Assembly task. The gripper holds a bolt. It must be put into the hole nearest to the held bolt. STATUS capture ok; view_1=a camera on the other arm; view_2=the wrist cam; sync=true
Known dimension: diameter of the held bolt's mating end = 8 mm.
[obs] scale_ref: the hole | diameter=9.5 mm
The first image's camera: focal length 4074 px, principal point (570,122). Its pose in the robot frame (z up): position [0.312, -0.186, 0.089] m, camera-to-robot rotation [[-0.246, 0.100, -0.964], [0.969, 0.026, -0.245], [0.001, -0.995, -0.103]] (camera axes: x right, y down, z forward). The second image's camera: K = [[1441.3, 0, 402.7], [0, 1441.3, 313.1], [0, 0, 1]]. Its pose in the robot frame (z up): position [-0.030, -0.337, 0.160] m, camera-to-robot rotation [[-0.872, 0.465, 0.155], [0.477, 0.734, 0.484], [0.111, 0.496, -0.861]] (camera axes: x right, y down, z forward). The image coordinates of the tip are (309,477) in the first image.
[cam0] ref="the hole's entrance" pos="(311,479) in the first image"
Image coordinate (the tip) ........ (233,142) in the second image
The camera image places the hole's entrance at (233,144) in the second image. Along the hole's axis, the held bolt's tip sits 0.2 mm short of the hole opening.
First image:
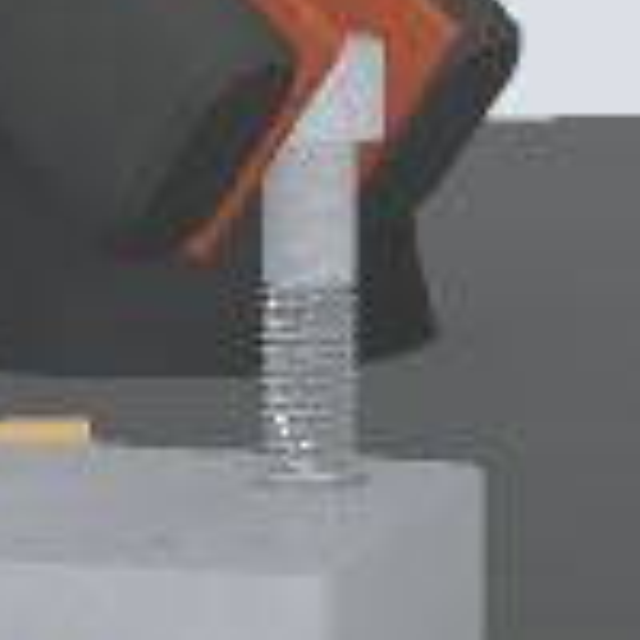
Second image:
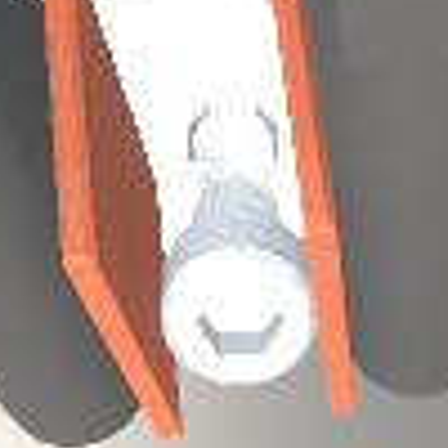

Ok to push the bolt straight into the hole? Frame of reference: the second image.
Yes. It's lined up and straight, so guide it straight in.
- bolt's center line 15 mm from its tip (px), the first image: (308,295)
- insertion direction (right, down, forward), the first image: [0.00, 0.99, 0.10]
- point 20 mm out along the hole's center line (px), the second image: (235,234)
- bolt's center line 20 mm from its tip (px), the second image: (236,231)
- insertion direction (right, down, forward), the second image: [-0.11, -0.50, 0.86]
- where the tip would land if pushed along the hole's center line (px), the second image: (233,141)
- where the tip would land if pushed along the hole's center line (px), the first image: (309,479)

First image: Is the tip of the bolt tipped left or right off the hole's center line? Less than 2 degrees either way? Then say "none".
none
